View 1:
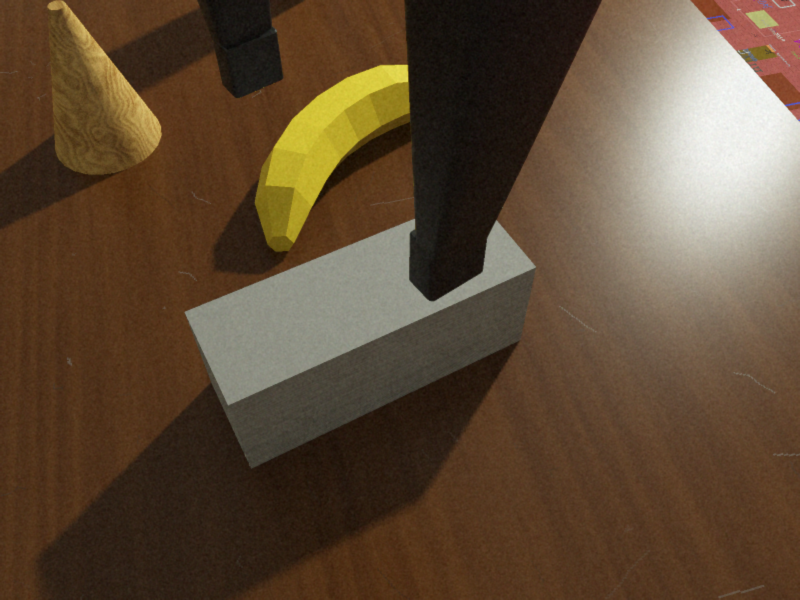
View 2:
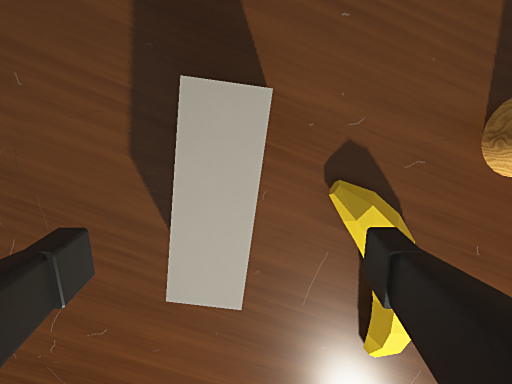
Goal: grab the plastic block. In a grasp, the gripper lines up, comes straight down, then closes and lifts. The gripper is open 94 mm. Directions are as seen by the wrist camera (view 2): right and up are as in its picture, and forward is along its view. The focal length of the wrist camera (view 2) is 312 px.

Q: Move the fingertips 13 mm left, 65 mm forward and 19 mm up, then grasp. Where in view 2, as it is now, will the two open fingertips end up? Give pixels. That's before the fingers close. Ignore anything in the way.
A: [131, 196] and [300, 195]

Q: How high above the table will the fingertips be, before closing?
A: 27 mm

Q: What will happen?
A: It's held firmly, and lifts cleanly.

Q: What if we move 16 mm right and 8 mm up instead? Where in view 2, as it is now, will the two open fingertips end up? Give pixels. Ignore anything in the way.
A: [137, 229] and [409, 229]

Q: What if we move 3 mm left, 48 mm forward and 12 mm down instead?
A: [137, 256] and [325, 256]
